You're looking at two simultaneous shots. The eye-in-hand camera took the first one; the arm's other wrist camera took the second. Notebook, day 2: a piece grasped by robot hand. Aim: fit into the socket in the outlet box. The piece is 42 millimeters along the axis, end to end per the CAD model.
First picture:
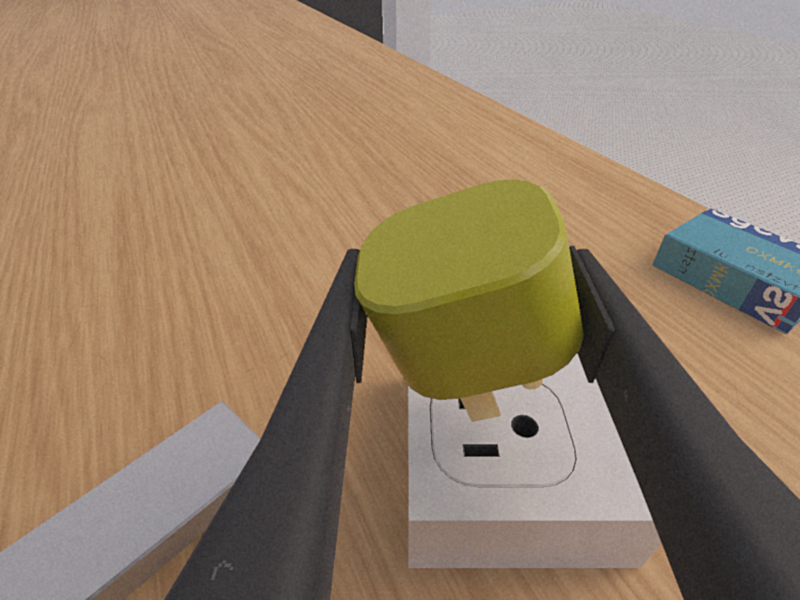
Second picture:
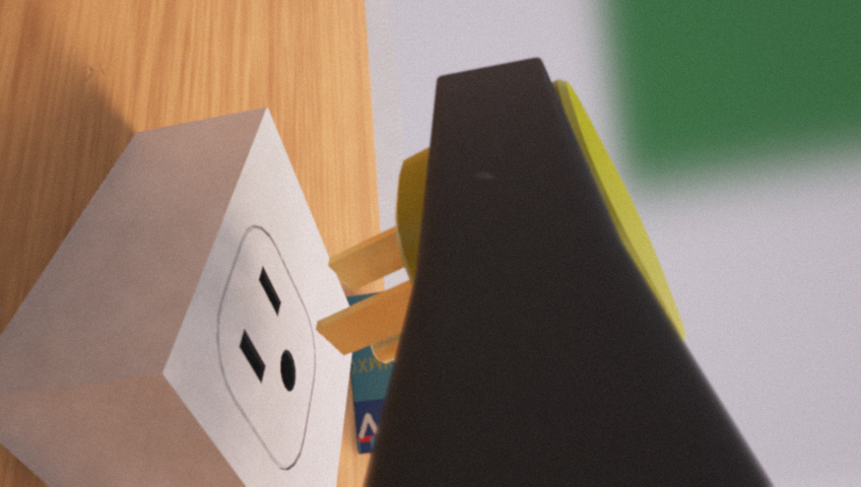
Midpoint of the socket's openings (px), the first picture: (499, 426)
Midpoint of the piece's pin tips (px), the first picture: (505, 387)
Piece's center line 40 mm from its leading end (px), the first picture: (454, 246)
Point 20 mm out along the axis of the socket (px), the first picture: (511, 369)
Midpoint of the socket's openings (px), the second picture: (274, 345)
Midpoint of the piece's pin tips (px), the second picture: (355, 326)
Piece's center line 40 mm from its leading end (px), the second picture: (612, 215)
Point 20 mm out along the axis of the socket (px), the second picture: (406, 326)
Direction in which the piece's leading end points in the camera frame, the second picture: [-0.85, 0.40, 0.35]
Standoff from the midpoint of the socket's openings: 12.3 mm
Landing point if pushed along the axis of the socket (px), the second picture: (276, 338)
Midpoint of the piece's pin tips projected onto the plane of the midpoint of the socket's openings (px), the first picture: (498, 421)
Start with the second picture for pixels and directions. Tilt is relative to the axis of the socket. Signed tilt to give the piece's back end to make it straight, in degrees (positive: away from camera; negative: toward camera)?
+15.1°
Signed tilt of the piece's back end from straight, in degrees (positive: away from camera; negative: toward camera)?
-15.1°
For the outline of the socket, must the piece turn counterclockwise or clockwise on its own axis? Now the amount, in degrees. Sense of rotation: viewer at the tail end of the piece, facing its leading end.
0.0°
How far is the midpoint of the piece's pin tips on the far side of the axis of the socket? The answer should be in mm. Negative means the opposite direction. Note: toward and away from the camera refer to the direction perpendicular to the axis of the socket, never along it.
0.9
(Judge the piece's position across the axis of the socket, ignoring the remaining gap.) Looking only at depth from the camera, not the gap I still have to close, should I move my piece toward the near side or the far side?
Toward the near side.
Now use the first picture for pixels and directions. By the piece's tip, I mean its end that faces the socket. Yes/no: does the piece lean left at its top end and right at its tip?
yes
